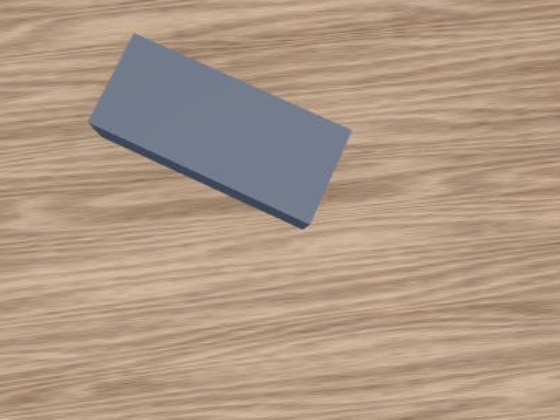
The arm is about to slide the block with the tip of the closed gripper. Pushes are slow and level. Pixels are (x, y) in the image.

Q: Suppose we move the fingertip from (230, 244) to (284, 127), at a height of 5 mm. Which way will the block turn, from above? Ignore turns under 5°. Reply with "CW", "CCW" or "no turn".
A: CCW
